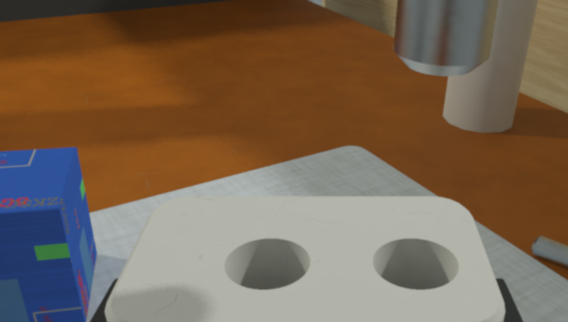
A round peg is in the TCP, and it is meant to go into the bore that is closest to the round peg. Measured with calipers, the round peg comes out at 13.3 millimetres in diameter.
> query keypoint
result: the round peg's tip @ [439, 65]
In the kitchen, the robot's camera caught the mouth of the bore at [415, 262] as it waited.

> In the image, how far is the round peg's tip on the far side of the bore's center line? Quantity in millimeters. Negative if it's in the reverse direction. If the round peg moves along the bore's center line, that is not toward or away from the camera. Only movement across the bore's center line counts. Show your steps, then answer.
Tip at [439, 65], bore at [415, 262]
Gap along the axis ≈ 35.9 mm
Pushed straight in, it lands at [420, 269]
Its miss has a component of 6.4 px nearer to the camera
Scale that way ≈ 3.47 px/mm
Offset = 6.4 / 3.47 = 1.8 mm
Answer: -1.8

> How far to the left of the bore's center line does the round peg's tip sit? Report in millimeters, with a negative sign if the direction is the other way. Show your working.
Tip at [439, 65], bore at [415, 262]
Gap along the axis ≈ 35.9 mm
Pushed straight in, it lands at [420, 269]
Its miss has a component of 5.7 px to the right
Scale that way ≈ 5.85 px/mm
Offset = 5.7 / 5.85 = 1.0 mm
Answer: -1.0

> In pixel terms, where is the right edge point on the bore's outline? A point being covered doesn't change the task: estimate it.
[458, 266]

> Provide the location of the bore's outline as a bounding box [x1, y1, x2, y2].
[372, 238, 458, 289]

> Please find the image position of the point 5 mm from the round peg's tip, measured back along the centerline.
[443, 29]

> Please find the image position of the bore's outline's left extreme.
[372, 258]

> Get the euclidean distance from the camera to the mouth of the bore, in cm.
10.7 cm

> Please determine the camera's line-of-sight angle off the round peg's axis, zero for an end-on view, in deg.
73 degrees

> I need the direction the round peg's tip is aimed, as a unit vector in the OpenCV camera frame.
[-0.03, 0.86, 0.50]

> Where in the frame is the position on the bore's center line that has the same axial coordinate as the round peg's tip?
[432, 60]
